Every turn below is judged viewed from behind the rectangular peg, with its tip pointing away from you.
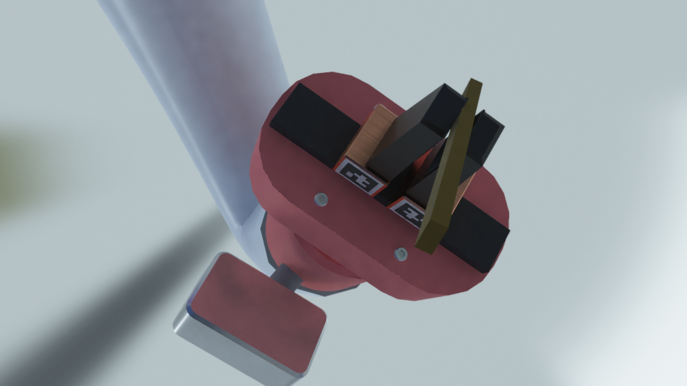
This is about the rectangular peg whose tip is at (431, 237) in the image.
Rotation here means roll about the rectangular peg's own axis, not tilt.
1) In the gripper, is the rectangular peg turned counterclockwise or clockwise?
Clockwise
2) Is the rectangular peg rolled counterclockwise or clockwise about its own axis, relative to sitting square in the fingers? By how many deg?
Clockwise, 11°
